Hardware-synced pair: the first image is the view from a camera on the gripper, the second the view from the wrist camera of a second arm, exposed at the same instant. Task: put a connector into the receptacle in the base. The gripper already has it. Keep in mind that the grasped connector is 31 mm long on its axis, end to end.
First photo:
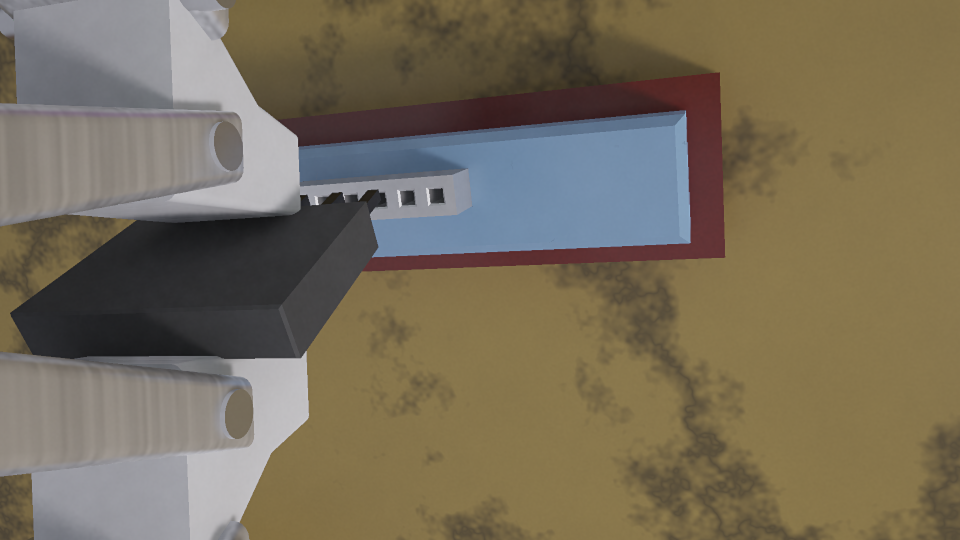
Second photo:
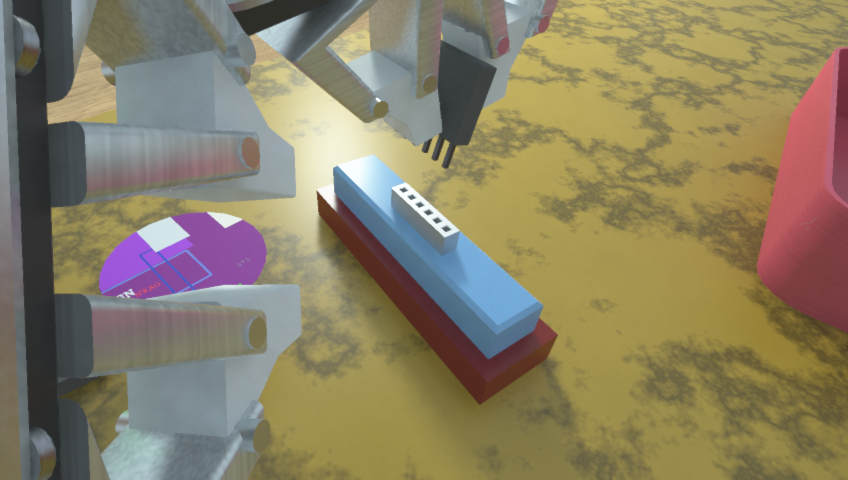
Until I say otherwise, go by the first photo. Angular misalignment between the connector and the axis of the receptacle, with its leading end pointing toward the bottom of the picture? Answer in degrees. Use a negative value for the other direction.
-15.7
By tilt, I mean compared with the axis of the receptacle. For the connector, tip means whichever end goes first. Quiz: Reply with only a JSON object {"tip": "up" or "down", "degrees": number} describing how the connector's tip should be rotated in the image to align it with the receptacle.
{"tip": "down", "degrees": 15.7}
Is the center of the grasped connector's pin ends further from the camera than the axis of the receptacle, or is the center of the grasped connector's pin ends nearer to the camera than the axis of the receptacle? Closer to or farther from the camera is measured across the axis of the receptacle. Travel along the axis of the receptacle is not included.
nearer
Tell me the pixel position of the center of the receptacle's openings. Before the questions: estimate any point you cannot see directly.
[364, 201]
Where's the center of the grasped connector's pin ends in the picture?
[286, 201]
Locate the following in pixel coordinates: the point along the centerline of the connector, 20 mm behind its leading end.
[208, 277]
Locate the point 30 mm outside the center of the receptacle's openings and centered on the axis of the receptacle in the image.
[267, 237]
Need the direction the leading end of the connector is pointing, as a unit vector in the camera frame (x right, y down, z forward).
[0.22, -0.50, 0.84]
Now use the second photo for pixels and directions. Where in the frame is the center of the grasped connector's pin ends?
[419, 148]
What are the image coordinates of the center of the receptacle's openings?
[424, 208]
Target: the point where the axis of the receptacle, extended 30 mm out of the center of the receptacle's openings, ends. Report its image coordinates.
[432, 133]
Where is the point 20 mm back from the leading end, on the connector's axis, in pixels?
[439, 86]
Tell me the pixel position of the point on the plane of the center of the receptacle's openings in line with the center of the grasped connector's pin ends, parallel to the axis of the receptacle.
[413, 210]
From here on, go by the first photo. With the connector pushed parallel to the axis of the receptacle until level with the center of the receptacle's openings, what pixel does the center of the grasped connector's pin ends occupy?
[365, 177]
